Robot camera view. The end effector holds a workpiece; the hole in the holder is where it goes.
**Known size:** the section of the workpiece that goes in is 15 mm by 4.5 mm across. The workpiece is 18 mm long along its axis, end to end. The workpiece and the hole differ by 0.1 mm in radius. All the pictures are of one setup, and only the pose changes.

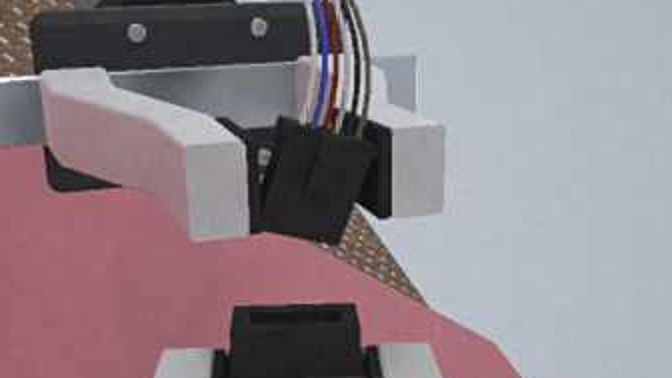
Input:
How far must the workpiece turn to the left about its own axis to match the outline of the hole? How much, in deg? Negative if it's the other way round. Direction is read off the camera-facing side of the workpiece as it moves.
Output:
18

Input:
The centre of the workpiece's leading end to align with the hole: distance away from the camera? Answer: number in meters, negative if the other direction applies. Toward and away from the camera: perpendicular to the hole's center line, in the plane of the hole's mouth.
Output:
-0.0021

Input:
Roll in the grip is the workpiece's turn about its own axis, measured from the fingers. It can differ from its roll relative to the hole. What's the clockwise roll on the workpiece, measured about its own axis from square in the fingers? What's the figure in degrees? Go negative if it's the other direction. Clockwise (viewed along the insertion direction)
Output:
-1
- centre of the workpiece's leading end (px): [293, 233]
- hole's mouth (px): [294, 316]
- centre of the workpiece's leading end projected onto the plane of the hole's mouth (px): [295, 311]

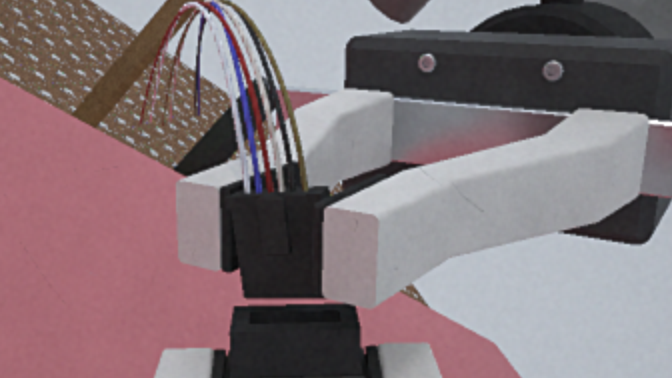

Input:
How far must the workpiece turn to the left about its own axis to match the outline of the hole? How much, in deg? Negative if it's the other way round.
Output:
-18

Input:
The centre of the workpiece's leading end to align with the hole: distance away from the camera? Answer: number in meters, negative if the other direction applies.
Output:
-0.0023

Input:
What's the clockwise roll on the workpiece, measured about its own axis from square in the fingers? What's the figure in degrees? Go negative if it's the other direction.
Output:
-14
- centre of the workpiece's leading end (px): [289, 294]
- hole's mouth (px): [294, 316]
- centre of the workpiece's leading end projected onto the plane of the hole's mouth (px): [289, 311]

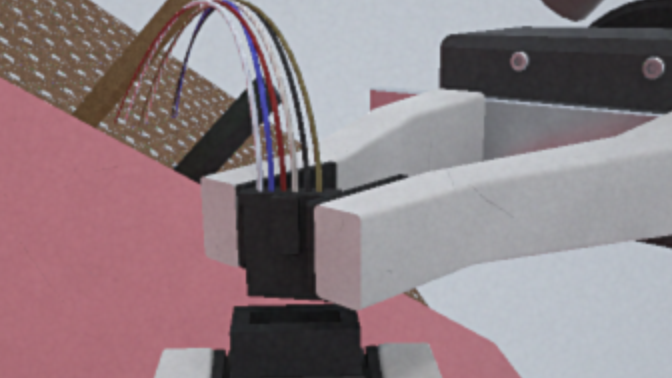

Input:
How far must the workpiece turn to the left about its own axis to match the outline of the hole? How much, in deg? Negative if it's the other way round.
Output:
-15

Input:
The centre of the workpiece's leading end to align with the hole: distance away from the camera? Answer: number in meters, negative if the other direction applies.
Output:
-0.0021

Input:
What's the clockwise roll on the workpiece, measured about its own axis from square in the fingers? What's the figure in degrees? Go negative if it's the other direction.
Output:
-30
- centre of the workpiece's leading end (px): [293, 295]
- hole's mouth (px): [294, 316]
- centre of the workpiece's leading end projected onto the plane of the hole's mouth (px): [293, 311]

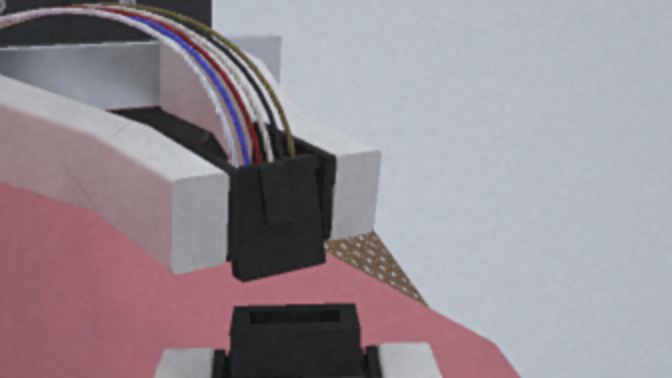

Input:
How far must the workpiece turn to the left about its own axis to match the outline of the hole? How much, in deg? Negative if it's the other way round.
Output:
23

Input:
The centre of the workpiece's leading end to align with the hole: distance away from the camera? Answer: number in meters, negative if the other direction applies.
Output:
0.0000

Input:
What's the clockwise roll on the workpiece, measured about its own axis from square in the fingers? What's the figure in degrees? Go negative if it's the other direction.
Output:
11
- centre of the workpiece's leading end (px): [280, 271]
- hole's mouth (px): [294, 316]
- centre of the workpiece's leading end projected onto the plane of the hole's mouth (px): [281, 317]

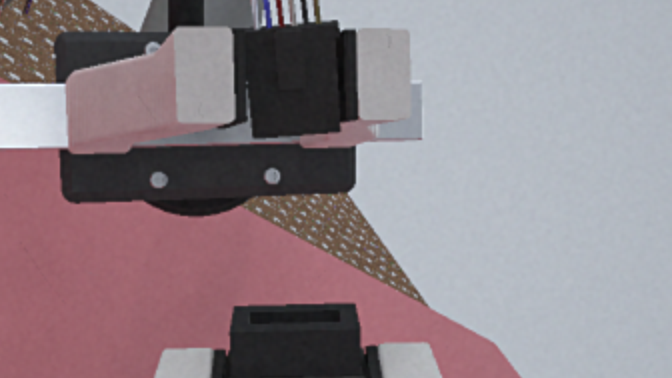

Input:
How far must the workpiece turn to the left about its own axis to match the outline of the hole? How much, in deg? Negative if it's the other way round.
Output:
0

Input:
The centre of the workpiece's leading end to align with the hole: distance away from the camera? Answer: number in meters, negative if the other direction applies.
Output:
-0.0121

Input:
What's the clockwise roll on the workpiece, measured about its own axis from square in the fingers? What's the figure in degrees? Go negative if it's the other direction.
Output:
13
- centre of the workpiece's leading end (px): [296, 132]
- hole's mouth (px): [294, 316]
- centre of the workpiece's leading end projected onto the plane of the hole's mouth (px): [300, 289]

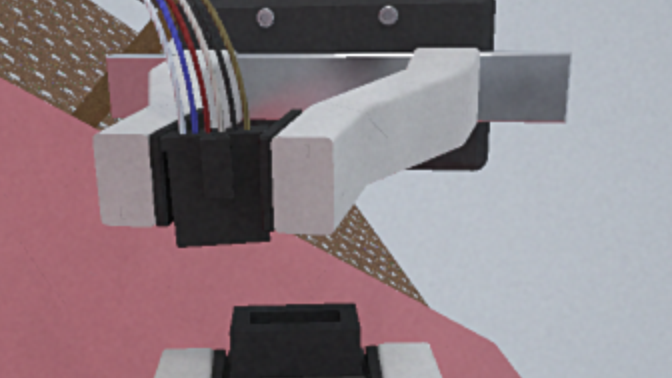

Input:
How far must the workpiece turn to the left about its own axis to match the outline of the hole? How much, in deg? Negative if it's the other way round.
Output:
3

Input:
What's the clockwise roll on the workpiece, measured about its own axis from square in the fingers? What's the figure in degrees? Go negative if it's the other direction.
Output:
-16
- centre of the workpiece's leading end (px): [224, 240]
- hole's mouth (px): [294, 316]
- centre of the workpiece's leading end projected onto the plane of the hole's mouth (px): [228, 319]

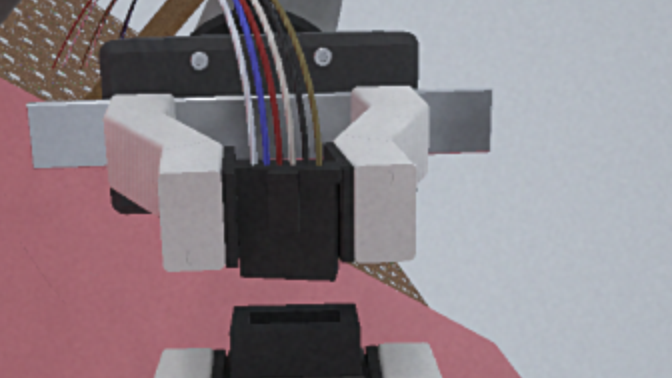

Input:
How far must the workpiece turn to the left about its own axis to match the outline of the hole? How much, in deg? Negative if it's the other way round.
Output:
-10

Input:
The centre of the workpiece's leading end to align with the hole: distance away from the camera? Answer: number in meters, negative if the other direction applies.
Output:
0.0050

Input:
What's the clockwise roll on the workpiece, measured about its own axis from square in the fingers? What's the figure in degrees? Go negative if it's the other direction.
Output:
14
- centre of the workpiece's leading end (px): [290, 274]
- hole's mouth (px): [294, 316]
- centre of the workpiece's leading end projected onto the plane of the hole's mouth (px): [291, 329]
